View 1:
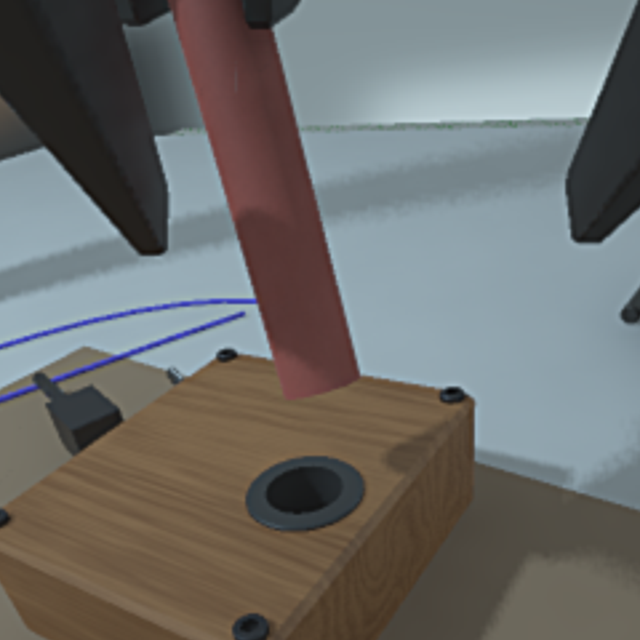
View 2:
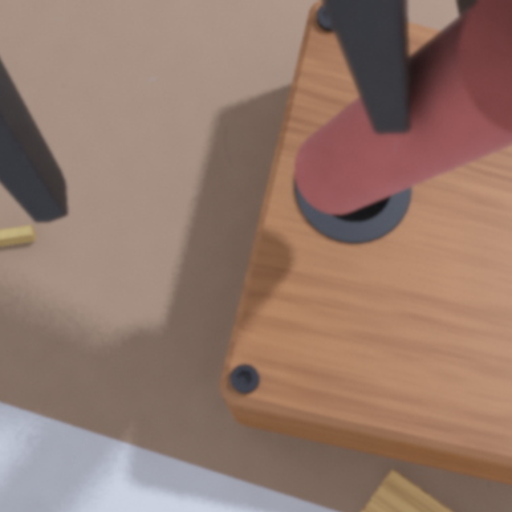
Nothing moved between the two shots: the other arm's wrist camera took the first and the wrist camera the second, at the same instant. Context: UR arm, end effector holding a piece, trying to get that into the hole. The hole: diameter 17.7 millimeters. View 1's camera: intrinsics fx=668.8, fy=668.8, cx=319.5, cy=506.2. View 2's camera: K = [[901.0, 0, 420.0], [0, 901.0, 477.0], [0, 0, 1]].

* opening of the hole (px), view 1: [304, 488]
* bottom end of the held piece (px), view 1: [322, 387]
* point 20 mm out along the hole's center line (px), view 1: [290, 412]
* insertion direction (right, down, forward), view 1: [0.13, 0.78, 0.62]
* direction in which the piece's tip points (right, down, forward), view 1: [0.27, 0.91, 0.31]
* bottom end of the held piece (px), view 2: [334, 172]
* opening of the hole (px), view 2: [353, 185]
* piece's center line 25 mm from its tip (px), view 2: [372, 150]
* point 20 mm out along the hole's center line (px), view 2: [357, 144]
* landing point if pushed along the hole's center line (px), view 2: [332, 214]
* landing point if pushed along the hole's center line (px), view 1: [334, 472]
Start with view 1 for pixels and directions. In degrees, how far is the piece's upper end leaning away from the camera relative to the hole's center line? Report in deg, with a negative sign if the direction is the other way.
20
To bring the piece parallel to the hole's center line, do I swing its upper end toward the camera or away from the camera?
toward
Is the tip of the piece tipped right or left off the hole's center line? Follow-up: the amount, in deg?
right, 7°
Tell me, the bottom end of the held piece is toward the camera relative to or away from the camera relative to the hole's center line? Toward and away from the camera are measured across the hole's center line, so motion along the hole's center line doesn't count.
away
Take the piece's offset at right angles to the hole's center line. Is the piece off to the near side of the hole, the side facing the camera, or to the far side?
far
